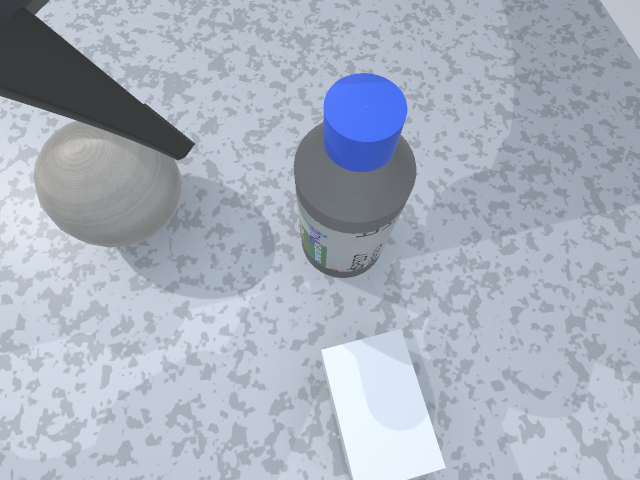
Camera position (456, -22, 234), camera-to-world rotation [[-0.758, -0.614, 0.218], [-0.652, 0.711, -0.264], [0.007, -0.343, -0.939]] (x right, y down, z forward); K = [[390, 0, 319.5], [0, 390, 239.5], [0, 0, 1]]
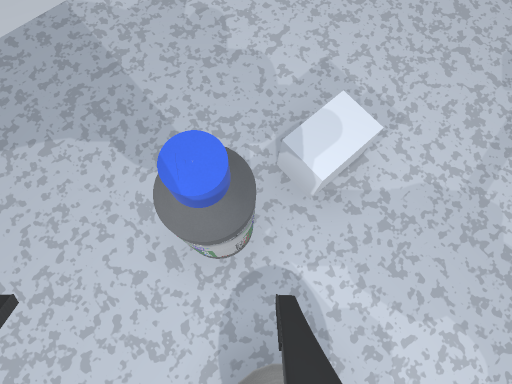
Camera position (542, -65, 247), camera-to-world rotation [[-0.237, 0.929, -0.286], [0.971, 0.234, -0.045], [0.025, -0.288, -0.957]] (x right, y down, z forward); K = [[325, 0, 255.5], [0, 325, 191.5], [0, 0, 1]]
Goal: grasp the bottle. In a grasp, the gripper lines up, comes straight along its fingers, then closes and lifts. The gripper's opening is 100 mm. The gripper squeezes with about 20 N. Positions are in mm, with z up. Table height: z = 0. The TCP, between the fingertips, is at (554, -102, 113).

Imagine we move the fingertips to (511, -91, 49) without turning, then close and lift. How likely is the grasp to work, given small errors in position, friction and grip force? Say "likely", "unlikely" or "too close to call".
too close to call

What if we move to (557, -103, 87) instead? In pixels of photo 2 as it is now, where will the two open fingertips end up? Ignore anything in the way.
(51, 303) and (267, 303)

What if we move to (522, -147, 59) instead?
(33, 219) and (206, 220)

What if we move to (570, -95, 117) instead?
(9, 349) and (287, 348)
